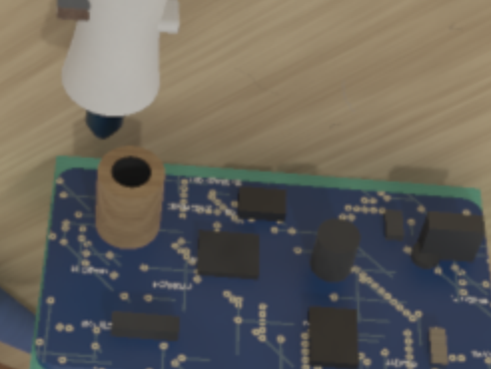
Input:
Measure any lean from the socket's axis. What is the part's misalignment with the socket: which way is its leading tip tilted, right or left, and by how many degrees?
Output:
Left, 4 degrees

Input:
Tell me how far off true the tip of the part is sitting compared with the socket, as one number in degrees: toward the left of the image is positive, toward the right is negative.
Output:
4°

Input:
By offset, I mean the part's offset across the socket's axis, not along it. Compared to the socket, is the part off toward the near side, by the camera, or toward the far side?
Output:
Toward the far side, 2.5 mm.

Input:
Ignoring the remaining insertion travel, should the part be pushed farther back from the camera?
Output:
No.

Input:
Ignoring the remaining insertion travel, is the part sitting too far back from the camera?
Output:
Yes.

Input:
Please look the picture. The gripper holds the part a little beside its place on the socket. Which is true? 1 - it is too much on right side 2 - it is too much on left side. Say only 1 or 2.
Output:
2
